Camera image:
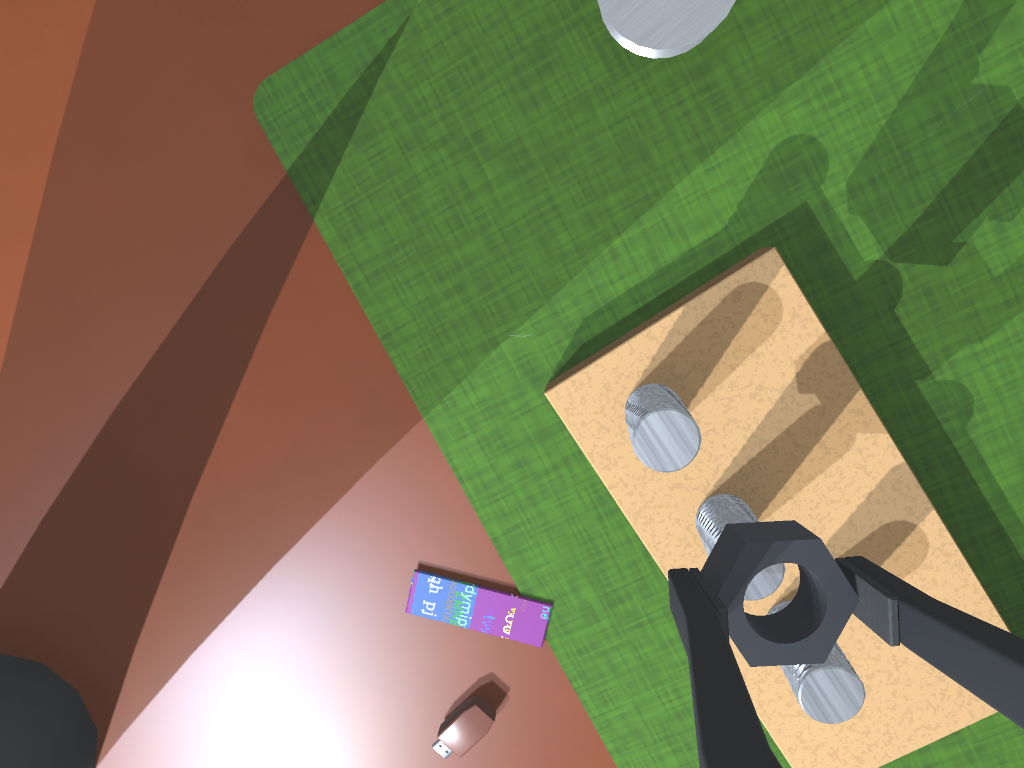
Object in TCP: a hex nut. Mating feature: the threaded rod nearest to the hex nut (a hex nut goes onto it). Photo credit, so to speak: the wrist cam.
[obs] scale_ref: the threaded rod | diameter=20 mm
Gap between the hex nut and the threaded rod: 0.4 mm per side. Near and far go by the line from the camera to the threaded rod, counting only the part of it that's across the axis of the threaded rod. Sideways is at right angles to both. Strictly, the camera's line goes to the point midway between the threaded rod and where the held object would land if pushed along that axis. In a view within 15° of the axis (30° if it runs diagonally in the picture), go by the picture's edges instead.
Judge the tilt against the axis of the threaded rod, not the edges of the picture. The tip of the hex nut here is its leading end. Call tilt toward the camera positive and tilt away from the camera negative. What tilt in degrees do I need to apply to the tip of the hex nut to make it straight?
+2°

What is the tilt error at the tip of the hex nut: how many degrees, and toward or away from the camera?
2° away from the camera

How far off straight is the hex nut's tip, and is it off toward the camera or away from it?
2°, away from the camera

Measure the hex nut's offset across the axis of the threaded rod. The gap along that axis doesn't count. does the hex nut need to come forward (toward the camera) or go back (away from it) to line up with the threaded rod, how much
back, 3.6 mm

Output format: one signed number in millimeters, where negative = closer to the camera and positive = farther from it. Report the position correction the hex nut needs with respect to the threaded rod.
3.6

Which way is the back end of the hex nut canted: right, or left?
It's canted right.

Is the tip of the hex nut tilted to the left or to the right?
The tip is tilted to the left.

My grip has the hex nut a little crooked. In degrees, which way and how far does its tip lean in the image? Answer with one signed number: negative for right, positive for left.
7°
